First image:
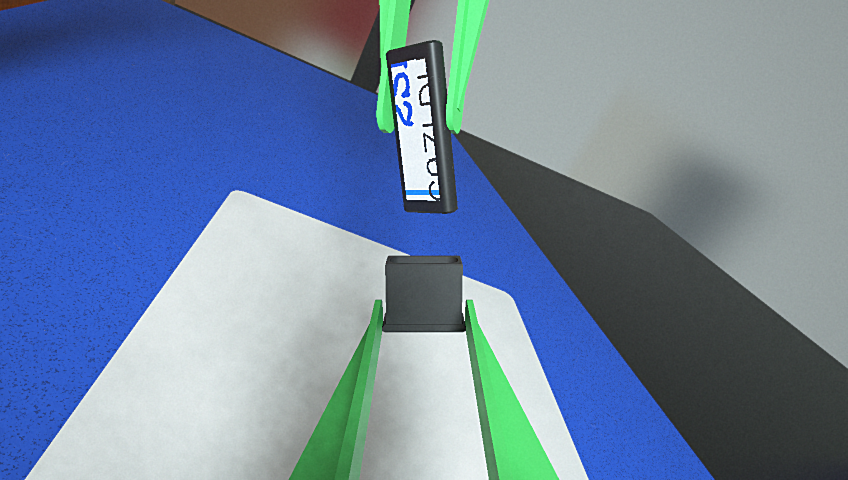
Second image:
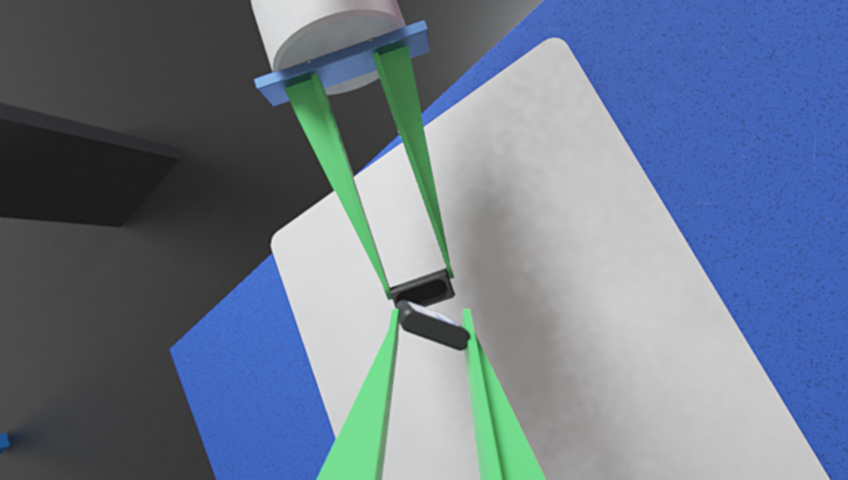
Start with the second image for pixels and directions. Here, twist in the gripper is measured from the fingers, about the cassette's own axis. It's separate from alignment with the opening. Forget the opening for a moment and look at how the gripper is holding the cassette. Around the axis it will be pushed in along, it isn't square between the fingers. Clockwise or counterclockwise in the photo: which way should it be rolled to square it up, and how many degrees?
counterclockwise, 20.0 degrees
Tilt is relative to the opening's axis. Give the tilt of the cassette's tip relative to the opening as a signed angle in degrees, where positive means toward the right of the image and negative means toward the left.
-5.7°
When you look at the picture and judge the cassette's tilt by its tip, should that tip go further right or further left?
The tip should go further right.
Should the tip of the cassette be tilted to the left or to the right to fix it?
The tip should be tilted to the right.
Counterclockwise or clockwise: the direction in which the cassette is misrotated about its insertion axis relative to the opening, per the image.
clockwise
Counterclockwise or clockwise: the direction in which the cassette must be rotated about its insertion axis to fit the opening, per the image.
counterclockwise
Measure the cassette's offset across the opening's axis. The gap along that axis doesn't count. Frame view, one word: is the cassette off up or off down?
down
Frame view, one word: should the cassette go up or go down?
up
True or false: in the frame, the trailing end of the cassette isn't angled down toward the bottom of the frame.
True
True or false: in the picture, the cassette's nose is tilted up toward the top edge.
False
